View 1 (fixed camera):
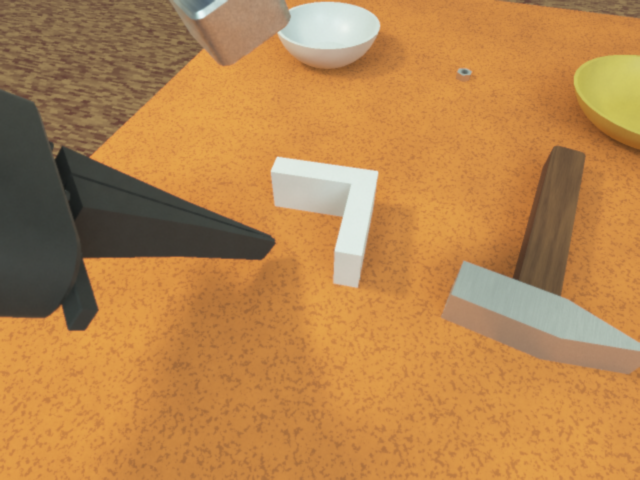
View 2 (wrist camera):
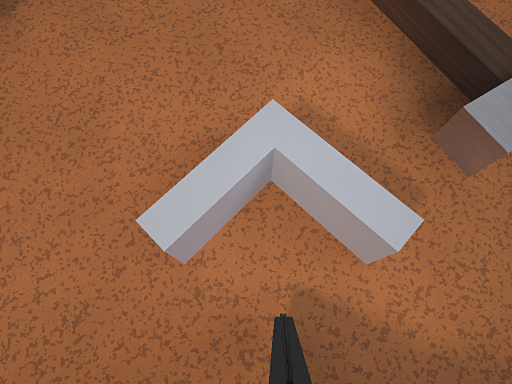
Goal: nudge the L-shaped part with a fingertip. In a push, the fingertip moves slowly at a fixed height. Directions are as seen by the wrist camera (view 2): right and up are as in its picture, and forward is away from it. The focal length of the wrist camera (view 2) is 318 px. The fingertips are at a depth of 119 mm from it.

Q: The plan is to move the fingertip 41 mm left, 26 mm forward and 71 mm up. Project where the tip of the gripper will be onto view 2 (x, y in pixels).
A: (186, 149)

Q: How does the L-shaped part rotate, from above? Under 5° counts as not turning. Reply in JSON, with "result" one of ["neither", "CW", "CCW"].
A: {"result": "CW"}
